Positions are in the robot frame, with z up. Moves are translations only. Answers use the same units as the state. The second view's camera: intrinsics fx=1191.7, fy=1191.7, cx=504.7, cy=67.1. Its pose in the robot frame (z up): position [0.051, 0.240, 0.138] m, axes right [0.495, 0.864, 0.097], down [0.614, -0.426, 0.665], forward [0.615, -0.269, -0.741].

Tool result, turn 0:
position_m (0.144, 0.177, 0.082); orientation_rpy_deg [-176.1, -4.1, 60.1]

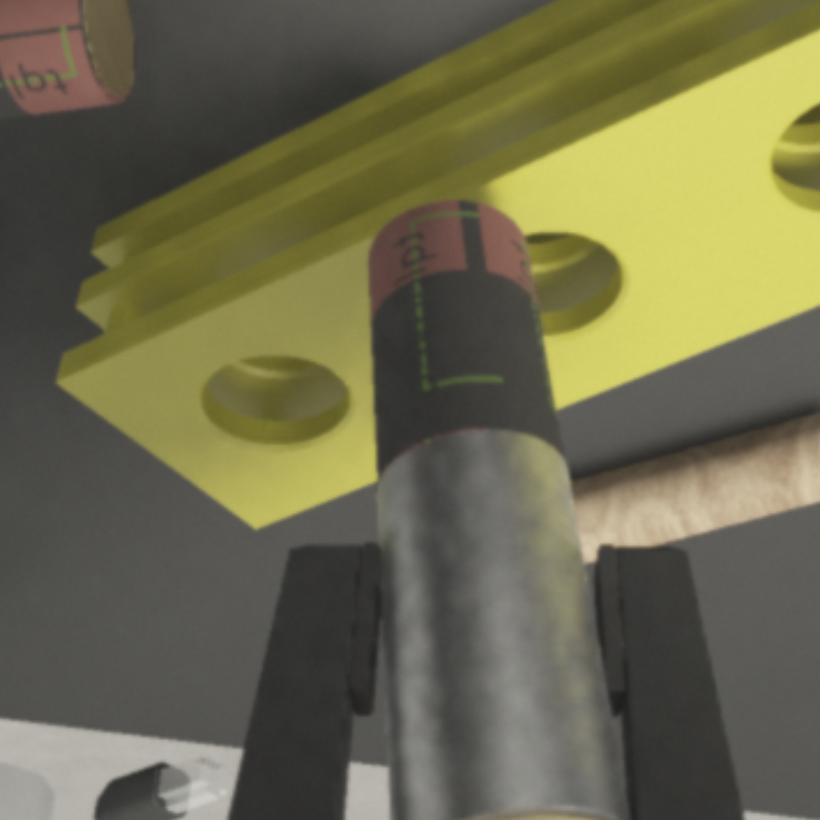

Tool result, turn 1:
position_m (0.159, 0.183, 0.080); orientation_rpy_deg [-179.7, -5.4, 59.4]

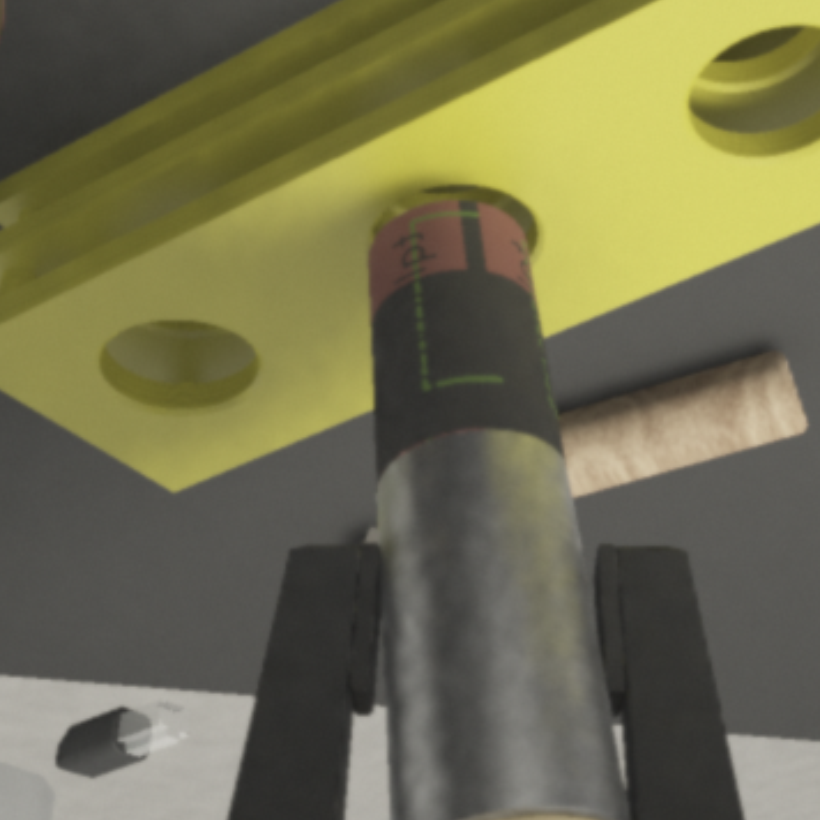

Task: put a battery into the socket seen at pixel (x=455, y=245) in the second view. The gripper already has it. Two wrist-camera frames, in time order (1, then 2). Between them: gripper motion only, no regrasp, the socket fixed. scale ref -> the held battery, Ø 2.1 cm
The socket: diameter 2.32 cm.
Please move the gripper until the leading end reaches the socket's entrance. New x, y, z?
(0.164, 0.182, 0.075)

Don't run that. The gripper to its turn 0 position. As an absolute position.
(0.144, 0.177, 0.082)
